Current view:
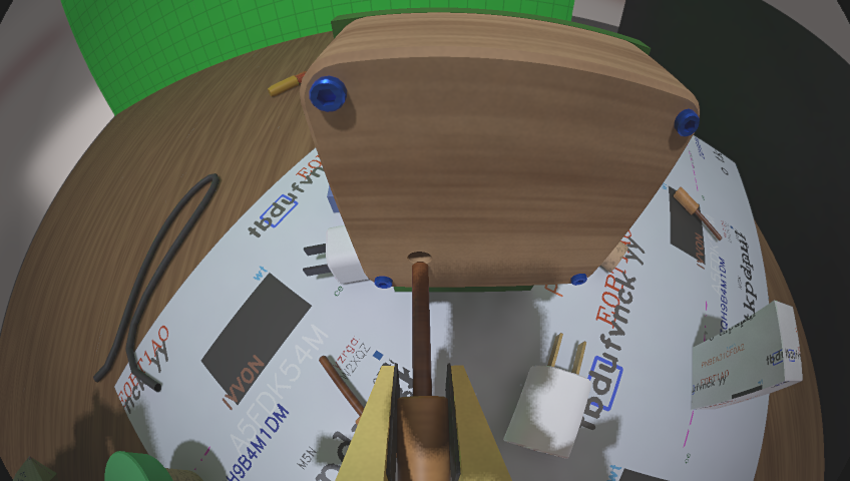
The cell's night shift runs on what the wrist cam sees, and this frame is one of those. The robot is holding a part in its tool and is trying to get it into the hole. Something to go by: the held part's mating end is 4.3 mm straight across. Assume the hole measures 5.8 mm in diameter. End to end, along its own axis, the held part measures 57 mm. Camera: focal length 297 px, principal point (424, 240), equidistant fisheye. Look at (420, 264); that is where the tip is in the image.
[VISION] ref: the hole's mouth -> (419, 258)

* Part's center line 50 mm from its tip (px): (423, 470)
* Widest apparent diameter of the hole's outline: 23 px
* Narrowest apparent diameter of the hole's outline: 12 px
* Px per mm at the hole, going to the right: 4.0
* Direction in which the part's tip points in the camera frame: [-0.02, -0.82, 0.57]

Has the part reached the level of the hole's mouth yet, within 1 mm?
Yes
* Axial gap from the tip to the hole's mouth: 0.2 mm
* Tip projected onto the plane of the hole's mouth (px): (420, 263)

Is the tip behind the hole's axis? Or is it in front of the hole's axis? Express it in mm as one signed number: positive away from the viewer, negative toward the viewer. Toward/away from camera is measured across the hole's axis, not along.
2.6

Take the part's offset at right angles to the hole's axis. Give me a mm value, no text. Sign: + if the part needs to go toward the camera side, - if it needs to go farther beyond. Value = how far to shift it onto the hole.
2.6

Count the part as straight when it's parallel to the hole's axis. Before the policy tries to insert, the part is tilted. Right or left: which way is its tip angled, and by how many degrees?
Left, 2 degrees

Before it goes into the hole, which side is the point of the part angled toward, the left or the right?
It's angled toward the left.

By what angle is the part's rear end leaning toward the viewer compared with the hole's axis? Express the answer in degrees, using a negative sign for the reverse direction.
1
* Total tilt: 2 deg
